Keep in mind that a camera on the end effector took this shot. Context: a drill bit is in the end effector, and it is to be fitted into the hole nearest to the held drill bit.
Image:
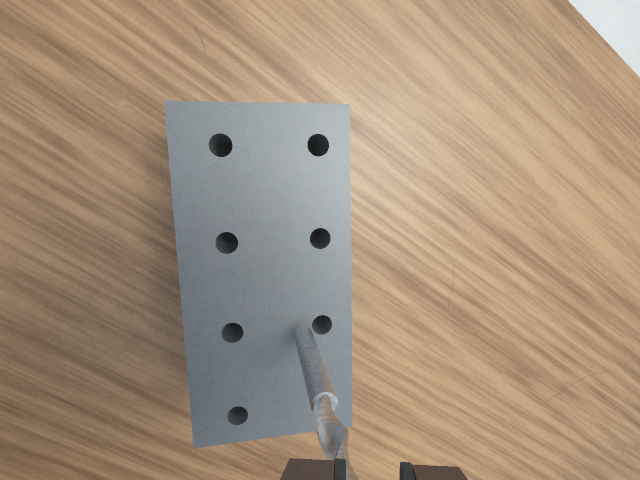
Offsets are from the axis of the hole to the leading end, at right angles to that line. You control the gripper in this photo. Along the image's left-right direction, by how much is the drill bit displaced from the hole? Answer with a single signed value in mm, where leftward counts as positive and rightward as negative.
+6 mm
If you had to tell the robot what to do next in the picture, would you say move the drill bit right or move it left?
I'd say move it right.
